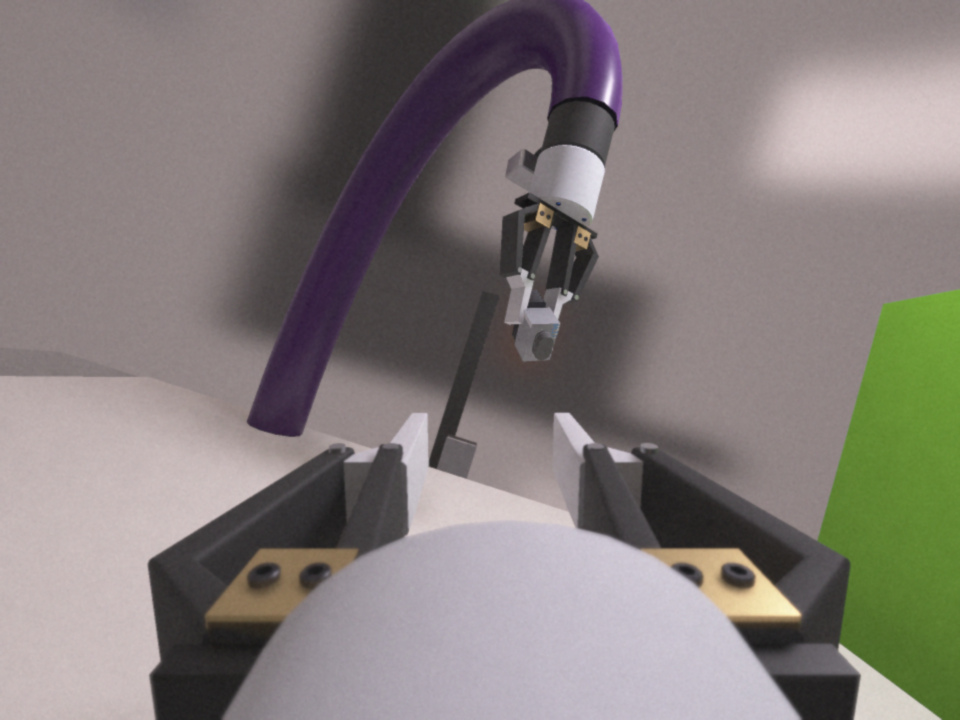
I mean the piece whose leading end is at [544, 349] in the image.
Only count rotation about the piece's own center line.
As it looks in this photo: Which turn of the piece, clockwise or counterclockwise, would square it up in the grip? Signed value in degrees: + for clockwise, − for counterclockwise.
24.4
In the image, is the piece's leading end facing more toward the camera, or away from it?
Toward
